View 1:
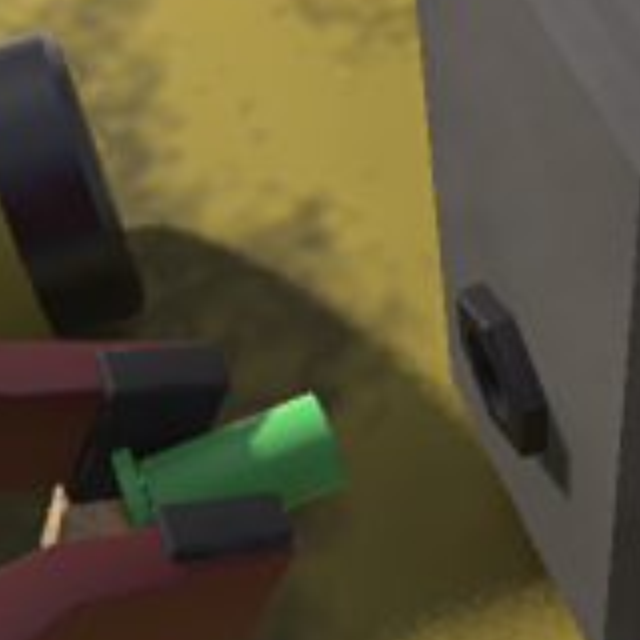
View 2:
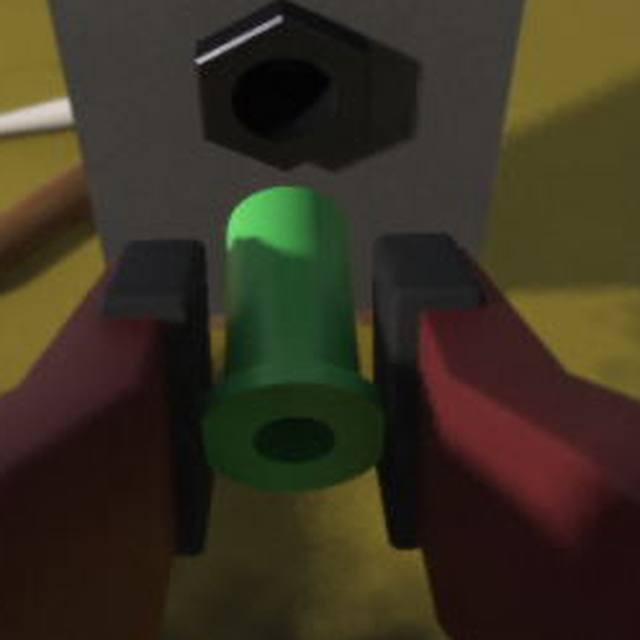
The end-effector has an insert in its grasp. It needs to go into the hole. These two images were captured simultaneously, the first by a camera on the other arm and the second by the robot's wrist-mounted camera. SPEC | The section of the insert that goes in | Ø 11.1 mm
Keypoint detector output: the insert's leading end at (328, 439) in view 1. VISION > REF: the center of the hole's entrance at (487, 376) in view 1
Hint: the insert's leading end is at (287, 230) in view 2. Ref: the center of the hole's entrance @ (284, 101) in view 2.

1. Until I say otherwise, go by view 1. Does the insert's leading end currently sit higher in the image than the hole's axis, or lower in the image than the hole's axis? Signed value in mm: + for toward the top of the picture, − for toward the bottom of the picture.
0

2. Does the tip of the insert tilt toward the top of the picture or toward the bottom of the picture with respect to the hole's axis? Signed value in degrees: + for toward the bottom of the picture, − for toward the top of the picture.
0

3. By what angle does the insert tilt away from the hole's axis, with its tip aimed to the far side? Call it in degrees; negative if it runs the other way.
0
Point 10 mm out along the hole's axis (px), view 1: (408, 407)
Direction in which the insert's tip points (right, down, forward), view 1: [0.91, -0.36, 0.20]
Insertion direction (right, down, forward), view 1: [0.91, -0.36, 0.20]
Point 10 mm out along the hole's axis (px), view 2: (285, 162)
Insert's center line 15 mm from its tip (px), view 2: (291, 358)
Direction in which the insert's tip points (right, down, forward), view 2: [-0.03, -0.71, 0.70]
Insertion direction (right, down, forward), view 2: [-0.03, -0.71, 0.70]
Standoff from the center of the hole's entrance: 20 mm
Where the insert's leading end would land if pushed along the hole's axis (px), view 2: (284, 100)
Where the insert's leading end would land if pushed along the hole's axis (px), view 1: (487, 375)
